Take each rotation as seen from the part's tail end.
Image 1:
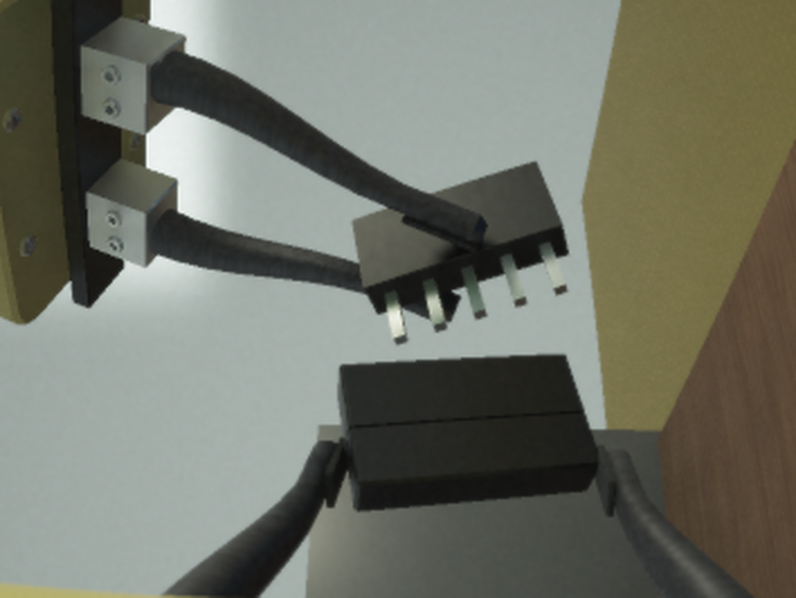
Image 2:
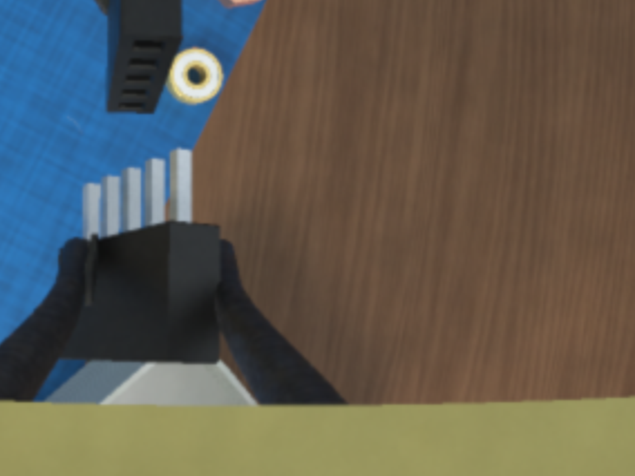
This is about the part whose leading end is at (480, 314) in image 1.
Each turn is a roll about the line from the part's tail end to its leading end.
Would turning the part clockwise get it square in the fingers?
no
